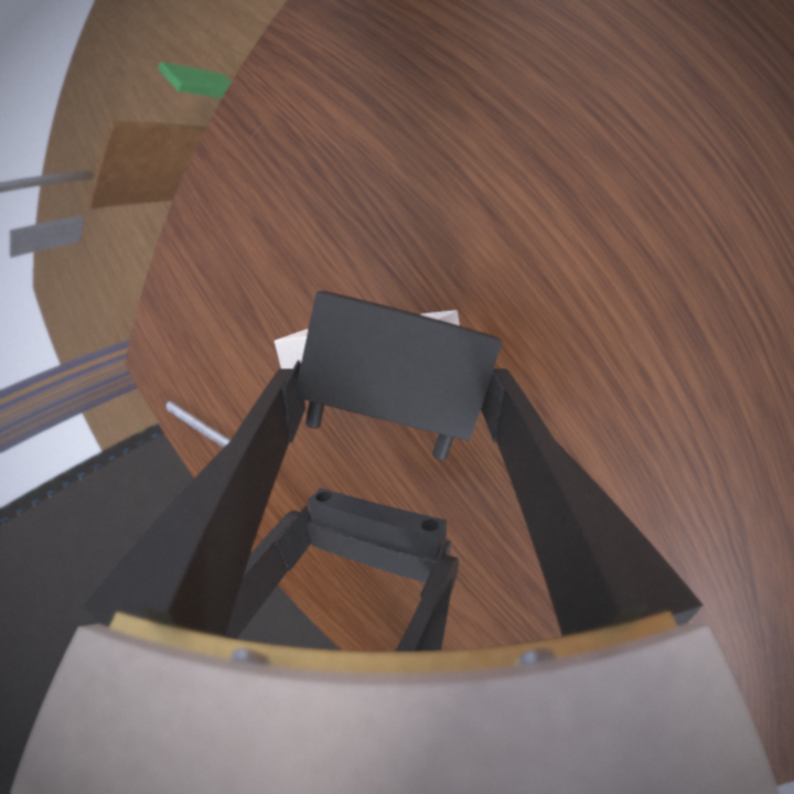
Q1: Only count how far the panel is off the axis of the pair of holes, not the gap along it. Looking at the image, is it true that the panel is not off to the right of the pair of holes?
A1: No
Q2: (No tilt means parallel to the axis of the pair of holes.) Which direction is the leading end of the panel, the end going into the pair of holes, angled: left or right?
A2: left
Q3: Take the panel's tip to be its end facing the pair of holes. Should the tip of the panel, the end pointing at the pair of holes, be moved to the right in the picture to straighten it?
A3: Yes
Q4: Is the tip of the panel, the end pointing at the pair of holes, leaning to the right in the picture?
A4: No
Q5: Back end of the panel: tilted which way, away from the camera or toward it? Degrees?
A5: Away from the camera, 4°
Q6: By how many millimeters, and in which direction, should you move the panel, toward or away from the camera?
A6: 1.6 mm toward the camera
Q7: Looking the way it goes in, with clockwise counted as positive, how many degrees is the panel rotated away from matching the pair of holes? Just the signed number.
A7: -23
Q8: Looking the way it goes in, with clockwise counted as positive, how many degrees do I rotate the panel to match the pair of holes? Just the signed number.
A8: +23
